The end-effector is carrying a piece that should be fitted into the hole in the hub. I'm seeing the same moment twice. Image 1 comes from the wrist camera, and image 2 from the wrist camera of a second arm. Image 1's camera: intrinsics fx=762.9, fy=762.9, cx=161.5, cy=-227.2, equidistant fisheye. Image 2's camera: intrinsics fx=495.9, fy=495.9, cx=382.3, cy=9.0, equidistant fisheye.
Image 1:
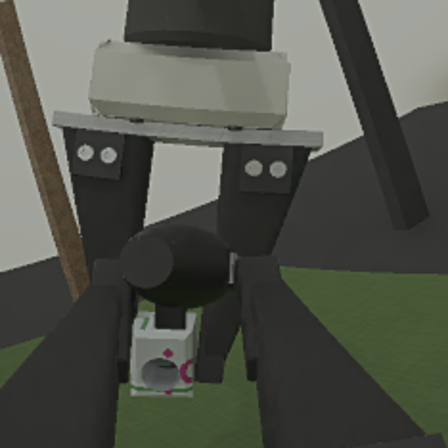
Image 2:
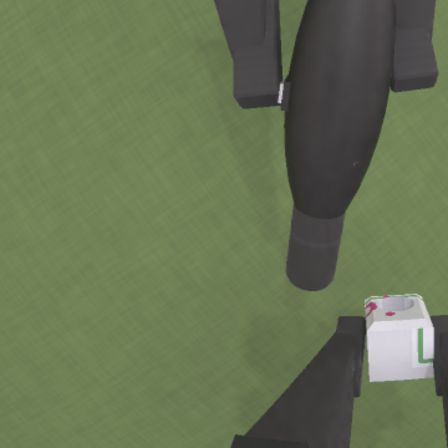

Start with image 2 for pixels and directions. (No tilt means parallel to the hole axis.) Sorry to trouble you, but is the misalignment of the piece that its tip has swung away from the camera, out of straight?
Yes

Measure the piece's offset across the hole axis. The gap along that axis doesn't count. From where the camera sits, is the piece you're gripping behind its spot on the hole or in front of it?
In front

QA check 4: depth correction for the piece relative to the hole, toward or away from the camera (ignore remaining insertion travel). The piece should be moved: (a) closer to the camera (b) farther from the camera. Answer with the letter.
b

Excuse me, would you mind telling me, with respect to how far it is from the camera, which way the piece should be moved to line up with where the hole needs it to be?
Farther from the camera

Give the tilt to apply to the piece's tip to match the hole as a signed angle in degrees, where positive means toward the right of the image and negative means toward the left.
+11°

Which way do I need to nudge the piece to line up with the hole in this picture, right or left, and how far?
Right, 23.8 mm

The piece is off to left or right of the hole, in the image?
Left

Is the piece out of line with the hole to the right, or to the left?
left
